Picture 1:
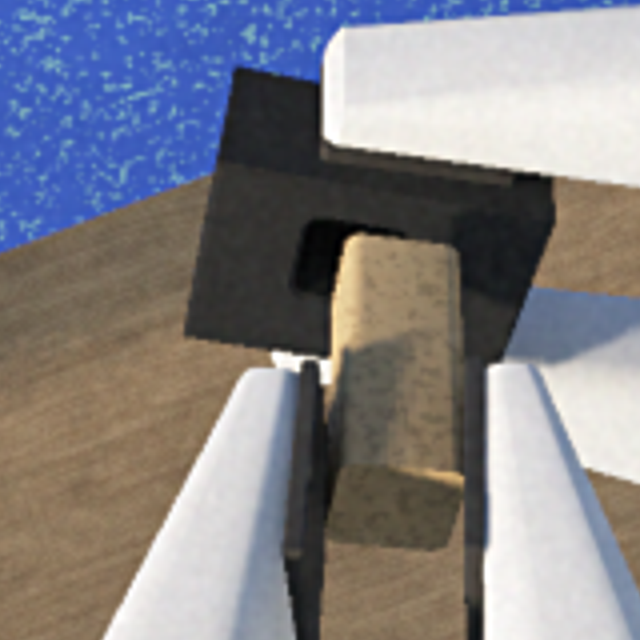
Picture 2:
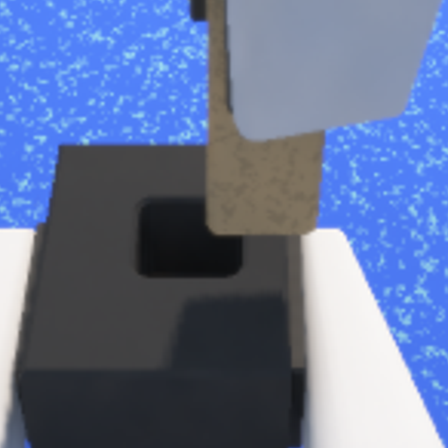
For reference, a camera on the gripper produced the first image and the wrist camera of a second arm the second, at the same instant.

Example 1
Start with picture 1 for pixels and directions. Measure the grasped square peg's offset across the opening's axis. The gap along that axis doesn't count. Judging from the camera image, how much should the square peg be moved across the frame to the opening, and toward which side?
4 mm toward the left

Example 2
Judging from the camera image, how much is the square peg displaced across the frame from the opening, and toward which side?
4 mm toward the right

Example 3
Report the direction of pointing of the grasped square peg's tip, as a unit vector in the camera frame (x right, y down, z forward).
[-0.07, -0.67, 0.74]

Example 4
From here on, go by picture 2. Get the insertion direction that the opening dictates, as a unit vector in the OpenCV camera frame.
[-0.02, 0.78, 0.63]

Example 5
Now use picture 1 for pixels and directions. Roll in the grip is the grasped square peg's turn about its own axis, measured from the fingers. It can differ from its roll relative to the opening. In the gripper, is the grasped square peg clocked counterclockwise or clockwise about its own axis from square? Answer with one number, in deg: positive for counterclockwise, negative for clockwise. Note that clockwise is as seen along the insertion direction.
-13

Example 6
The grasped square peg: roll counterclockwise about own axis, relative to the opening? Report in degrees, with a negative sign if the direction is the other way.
2

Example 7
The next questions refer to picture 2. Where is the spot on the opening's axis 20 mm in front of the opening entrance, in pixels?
(183, 89)

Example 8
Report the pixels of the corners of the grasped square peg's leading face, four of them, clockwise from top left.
(206, 158), (311, 158), (319, 234), (207, 235)

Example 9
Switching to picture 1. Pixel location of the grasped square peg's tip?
(395, 280)

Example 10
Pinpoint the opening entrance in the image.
(354, 266)

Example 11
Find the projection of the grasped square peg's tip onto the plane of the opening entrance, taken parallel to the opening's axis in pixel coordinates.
(398, 220)

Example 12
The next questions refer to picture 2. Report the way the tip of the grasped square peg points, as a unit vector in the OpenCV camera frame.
[-0.04, 0.75, 0.66]

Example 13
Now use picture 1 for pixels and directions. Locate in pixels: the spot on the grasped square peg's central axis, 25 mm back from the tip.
(395, 479)

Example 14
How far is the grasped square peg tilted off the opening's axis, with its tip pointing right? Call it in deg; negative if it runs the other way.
-2

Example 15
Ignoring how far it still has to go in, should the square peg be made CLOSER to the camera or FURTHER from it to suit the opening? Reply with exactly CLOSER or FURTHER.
FURTHER

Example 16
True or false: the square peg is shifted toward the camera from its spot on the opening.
True

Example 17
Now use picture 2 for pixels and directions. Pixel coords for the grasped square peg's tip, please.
(261, 195)

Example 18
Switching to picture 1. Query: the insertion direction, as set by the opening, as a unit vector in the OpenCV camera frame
[-0.03, -0.68, 0.73]

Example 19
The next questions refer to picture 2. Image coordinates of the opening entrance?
(189, 235)

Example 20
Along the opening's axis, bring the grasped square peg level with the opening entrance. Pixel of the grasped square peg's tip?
(260, 255)

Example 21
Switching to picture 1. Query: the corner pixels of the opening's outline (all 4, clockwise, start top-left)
(309, 217), (420, 237), (396, 312), (290, 294)

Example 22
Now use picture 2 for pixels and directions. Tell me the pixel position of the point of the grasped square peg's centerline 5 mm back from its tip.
(262, 159)

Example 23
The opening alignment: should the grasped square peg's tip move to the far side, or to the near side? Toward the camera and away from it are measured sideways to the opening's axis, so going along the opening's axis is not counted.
far side

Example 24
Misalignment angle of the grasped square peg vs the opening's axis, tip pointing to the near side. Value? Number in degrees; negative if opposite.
-2
